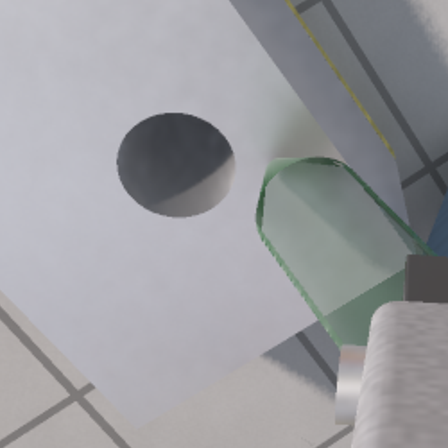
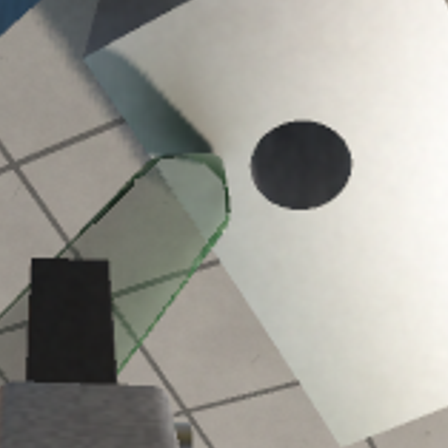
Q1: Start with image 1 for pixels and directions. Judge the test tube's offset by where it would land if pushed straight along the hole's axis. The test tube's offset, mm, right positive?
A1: 14.8 mm
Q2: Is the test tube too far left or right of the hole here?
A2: right
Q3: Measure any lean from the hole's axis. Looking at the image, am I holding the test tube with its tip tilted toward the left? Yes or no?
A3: Yes
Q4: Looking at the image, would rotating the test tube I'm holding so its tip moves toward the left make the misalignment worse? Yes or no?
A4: Yes
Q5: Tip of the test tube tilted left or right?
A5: Left
